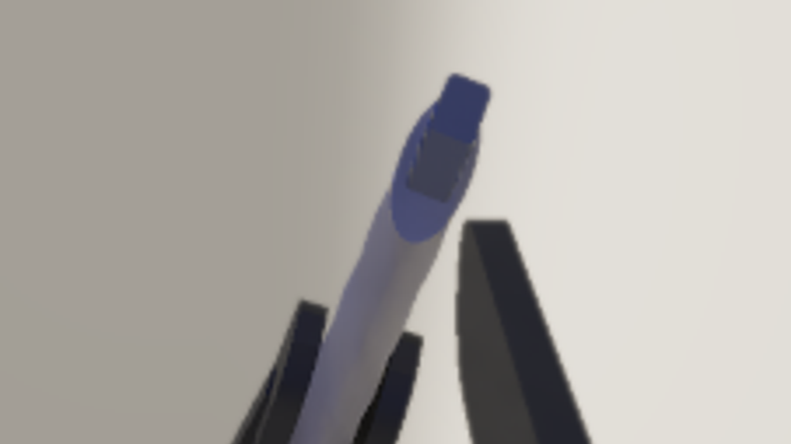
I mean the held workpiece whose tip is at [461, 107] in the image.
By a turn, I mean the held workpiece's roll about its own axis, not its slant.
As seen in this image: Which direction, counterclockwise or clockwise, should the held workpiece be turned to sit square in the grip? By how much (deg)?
Counterclockwise, 7 deg

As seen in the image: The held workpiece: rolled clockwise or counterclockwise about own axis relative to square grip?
Clockwise

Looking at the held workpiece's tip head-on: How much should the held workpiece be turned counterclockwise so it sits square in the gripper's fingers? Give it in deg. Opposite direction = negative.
7

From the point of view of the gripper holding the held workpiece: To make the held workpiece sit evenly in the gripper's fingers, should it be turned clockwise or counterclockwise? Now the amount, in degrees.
Clockwise, 7 deg

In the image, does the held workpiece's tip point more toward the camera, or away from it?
Toward
